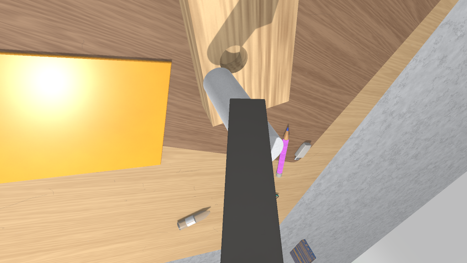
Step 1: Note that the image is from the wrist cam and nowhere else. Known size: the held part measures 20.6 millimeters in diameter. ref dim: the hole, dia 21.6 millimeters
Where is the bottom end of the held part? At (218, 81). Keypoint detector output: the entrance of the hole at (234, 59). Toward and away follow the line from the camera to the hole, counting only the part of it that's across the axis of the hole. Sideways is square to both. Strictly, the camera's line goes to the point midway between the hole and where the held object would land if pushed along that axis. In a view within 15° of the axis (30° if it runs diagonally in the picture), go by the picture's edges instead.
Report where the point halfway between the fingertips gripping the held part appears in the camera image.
(246, 121)
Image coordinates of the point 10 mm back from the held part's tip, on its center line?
(223, 89)
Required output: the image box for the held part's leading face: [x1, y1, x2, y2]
[203, 67, 232, 95]
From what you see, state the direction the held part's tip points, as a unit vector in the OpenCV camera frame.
[-0.37, -0.64, 0.68]
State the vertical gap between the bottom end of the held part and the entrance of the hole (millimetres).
18.6 mm
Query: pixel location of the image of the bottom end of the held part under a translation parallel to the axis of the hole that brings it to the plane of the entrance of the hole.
(209, 67)
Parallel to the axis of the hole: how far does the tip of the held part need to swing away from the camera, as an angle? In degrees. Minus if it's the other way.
-1
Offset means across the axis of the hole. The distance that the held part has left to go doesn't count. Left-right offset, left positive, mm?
17.5 mm
